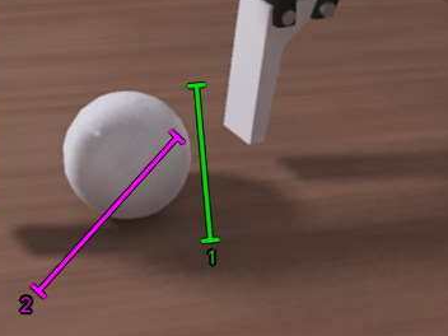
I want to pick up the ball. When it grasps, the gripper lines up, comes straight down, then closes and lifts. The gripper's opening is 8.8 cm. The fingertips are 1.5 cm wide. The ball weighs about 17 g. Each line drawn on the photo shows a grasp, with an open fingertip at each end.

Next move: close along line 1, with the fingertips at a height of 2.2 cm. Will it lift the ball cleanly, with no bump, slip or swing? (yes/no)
no
